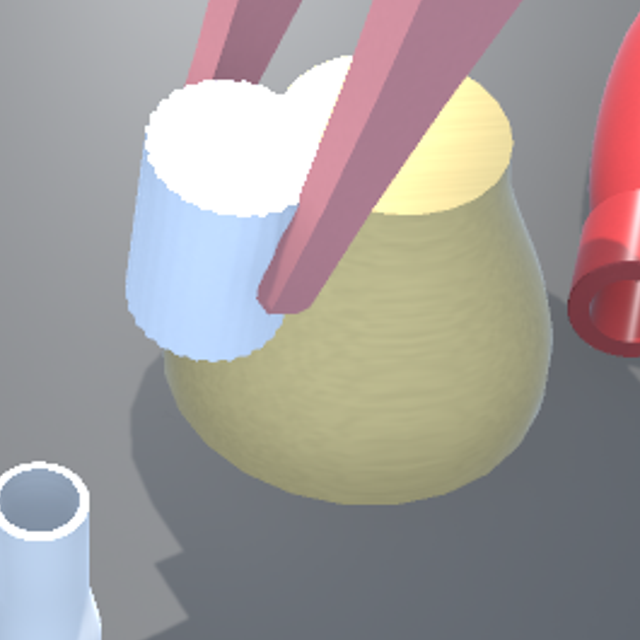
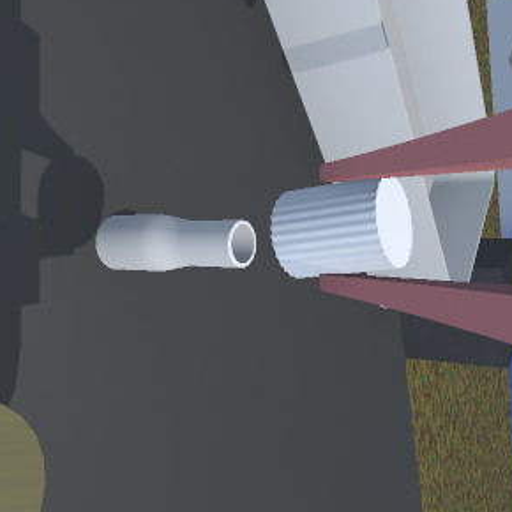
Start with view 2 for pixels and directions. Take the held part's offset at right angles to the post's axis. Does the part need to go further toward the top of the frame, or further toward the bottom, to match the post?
Further toward the bottom

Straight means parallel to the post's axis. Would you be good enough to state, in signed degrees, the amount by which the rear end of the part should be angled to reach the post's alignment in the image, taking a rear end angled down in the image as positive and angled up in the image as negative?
+6.8°

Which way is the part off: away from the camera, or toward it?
toward

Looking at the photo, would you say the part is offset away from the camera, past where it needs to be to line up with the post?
No
